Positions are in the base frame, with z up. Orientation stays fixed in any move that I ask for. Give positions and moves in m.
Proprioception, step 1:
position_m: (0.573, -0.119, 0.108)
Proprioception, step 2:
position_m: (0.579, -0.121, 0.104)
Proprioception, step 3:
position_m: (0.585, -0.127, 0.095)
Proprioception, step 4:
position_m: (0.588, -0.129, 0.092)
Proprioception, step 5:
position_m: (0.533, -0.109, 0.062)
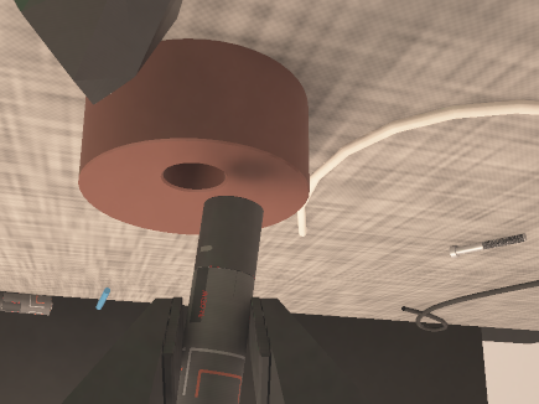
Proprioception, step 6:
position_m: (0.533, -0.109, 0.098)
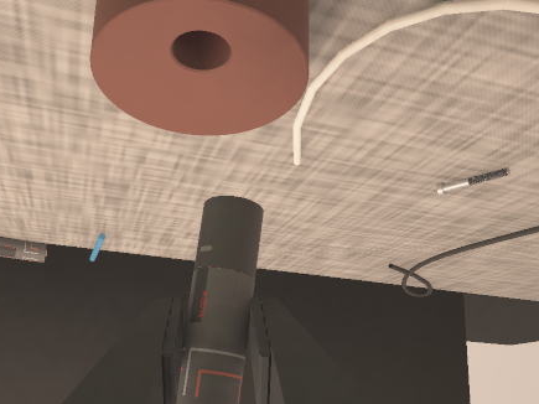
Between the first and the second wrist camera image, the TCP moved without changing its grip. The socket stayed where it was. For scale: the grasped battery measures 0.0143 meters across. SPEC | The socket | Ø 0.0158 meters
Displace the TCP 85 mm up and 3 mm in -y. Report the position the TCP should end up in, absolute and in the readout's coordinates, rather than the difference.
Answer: (0.533, -0.112, 0.183)
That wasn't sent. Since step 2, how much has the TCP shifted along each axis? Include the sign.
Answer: (-0.046, 0.012, -0.006)
